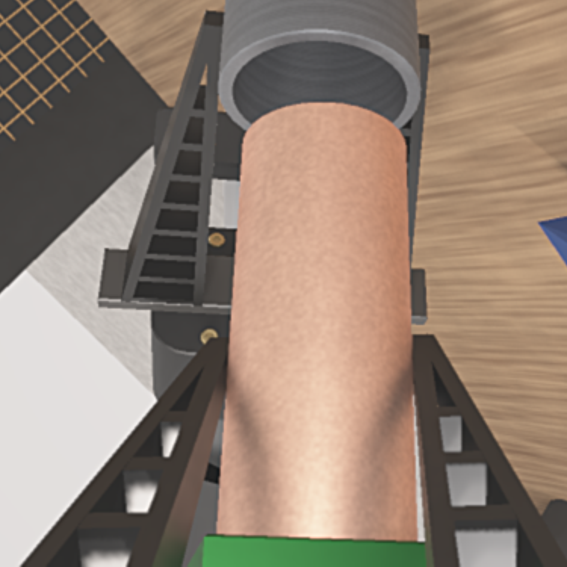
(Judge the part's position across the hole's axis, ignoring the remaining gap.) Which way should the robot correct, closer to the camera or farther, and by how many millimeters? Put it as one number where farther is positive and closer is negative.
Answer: +1.2 mm

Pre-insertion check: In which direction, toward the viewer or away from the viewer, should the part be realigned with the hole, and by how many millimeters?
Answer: Away from the viewer, 1.2 mm

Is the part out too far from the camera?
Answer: No

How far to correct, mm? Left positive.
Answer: 1.0 mm
